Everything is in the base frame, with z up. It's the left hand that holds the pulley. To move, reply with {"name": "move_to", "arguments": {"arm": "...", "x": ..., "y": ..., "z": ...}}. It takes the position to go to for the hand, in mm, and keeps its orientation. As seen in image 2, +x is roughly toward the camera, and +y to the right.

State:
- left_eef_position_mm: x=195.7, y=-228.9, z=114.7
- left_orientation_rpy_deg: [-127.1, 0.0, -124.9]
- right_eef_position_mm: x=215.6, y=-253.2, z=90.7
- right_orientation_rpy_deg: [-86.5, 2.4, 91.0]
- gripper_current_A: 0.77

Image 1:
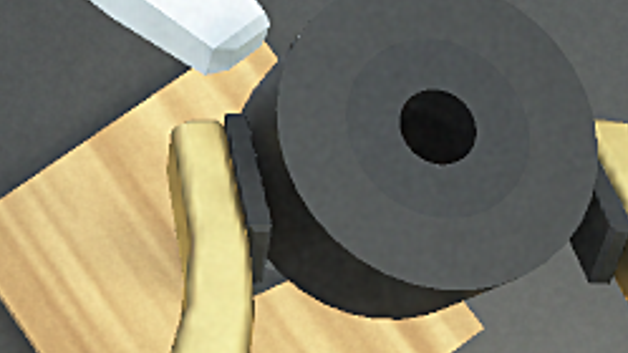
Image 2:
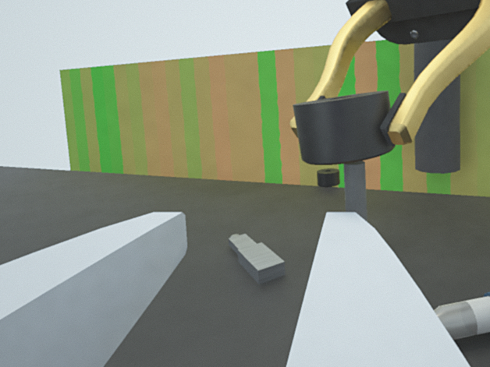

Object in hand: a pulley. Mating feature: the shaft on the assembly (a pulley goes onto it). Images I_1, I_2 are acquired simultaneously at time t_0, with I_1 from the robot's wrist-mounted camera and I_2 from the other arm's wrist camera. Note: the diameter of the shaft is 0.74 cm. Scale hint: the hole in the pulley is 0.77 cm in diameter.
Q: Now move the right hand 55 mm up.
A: {"name": "move_to", "arguments": {"arm": "right", "x": 215.6, "y": -253.2, "z": 145.7}}
